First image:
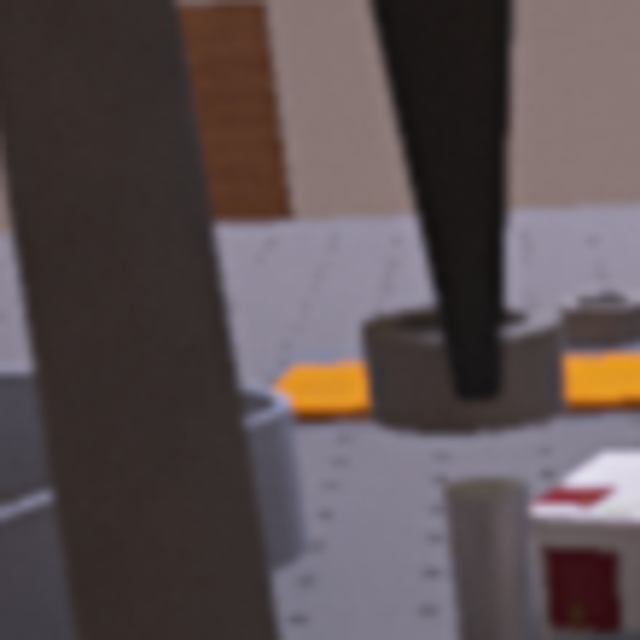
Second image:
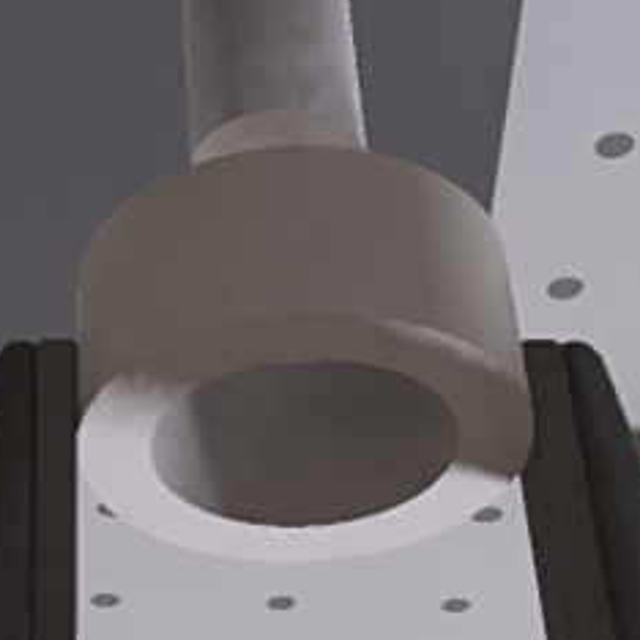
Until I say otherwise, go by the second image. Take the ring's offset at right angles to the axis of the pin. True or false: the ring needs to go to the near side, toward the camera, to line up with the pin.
False
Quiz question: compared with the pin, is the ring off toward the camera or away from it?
Toward it
